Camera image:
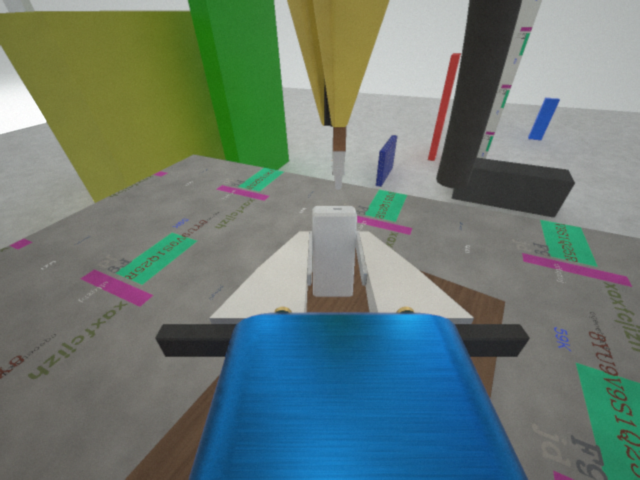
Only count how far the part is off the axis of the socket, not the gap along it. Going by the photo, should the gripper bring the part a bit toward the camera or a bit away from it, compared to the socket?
A bit toward the camera, 3.6 mm.
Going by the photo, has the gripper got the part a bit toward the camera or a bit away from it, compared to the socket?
A bit away from the camera, 3.6 mm.
